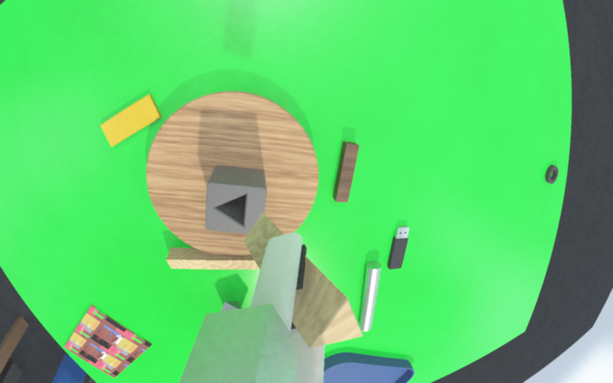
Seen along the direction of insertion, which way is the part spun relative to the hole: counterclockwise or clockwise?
It's spun counterclockwise.
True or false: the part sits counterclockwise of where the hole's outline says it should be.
True.
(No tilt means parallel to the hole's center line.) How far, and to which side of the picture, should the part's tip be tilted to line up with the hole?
13° to the right
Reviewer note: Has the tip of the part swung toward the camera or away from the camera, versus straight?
The tip has swung 9° away from the camera.
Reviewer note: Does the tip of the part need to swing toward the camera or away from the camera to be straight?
The tip needs to swing 9° toward the camera.
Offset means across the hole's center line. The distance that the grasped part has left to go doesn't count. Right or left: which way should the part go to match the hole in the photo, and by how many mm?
Left, 15.3 mm
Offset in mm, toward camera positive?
3.5 mm
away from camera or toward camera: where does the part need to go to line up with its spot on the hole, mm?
away from camera, 3.5 mm
